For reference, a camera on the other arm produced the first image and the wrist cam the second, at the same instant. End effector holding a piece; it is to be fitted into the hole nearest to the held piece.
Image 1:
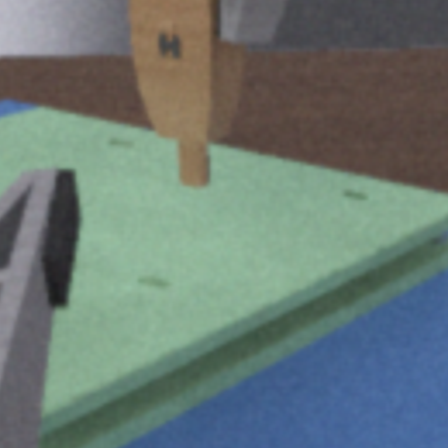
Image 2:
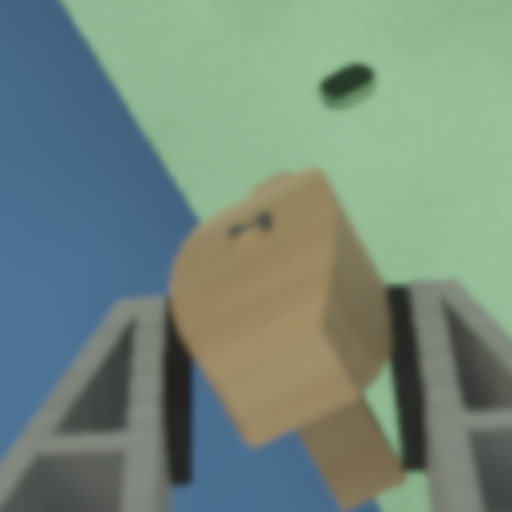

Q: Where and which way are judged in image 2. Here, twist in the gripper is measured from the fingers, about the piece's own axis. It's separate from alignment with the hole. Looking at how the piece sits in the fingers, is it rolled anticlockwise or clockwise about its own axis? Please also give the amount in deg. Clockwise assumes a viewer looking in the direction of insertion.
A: 24.3 degrees anticlockwise
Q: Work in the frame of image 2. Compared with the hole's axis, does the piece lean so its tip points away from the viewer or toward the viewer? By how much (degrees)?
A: 6.9 degrees away
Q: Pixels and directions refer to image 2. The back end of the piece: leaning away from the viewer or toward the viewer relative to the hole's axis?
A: toward
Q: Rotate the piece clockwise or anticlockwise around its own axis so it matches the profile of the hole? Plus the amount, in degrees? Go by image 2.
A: 1.0 degrees anticlockwise
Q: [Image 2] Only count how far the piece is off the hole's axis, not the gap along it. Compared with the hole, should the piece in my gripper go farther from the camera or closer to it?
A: It should go closer to the camera.
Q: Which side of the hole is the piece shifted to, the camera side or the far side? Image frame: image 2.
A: The far side, 1 mm.
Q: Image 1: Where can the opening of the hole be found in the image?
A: [154, 282]
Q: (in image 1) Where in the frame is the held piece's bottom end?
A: [194, 184]
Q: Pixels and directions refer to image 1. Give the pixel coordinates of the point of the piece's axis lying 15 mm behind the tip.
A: [191, 89]
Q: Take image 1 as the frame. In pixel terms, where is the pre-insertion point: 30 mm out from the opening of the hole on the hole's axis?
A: [166, 96]
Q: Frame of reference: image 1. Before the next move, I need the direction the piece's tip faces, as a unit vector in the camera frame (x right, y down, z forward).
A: [0.04, 0.94, 0.34]
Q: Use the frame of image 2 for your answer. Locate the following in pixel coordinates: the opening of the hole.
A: [347, 87]
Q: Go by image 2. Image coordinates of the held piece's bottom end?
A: [276, 191]
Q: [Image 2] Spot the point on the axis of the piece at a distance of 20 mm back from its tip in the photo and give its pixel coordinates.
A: [280, 272]
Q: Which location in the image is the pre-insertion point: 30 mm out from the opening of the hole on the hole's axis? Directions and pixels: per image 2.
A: [365, 232]
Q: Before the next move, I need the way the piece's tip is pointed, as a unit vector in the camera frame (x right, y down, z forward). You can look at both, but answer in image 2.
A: [0.06, -0.39, 0.92]
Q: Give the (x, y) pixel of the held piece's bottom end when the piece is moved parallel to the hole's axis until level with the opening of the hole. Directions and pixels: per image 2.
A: [272, 108]
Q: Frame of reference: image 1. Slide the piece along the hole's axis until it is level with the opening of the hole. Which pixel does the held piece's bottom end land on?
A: [187, 294]
